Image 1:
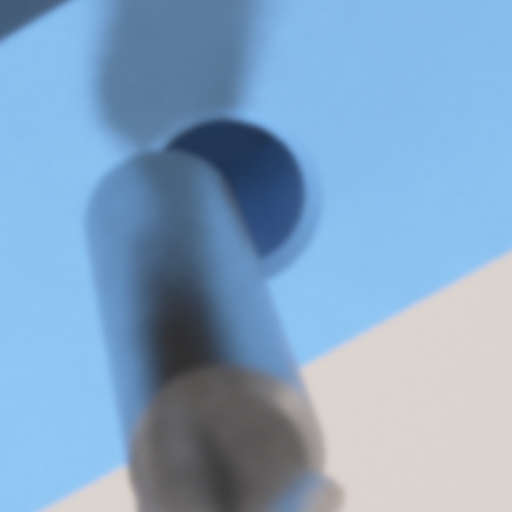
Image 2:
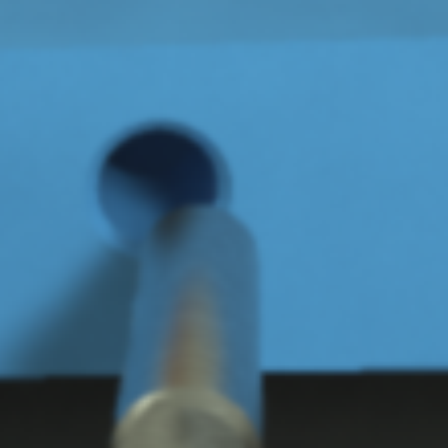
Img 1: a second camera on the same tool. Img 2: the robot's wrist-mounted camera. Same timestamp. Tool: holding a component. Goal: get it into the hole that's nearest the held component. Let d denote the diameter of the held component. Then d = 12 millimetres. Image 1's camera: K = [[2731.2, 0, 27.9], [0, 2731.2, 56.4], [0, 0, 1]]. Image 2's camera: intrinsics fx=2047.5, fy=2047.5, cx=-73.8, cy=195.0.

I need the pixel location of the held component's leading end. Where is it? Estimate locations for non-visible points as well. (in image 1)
[160, 220]

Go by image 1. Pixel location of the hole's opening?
[226, 199]

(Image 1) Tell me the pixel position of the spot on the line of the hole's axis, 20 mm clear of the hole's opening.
[232, 293]

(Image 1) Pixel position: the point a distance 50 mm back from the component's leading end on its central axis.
[230, 471]

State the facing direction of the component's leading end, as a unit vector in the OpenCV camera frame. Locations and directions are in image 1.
[-0.04, -0.24, 0.97]

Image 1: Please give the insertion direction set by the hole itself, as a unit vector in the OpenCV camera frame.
[0.05, -0.30, 0.95]

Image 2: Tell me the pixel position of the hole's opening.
[158, 191]

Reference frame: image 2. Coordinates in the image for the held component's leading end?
[199, 257]

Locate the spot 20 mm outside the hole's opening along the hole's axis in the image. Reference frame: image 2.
[170, 252]

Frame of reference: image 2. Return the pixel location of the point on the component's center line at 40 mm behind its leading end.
[189, 415]

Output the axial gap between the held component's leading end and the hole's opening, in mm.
9.3 mm

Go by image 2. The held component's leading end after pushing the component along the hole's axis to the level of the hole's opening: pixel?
[192, 228]

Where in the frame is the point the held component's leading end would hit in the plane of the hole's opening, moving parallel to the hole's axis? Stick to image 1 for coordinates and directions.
[160, 179]

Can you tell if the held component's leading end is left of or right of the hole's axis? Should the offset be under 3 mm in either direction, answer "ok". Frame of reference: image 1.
left

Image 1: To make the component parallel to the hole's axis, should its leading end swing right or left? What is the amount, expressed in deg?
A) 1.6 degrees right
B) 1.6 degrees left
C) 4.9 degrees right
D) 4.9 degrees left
C

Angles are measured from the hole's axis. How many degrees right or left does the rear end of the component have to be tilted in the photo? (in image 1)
4.9° left.

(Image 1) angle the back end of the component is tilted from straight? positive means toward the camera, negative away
+3.1°

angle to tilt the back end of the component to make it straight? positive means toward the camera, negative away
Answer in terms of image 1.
-3.1°

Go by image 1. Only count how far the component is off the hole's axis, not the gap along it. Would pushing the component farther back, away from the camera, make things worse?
No

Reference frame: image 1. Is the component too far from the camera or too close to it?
Too close to the camera, by 1.9 mm.

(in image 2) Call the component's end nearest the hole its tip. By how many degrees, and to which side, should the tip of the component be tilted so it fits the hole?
5.8° to the left

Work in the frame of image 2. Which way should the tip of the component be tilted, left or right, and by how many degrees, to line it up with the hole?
Left, 5.8 degrees

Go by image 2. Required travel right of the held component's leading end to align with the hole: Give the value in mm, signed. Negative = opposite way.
-2.7
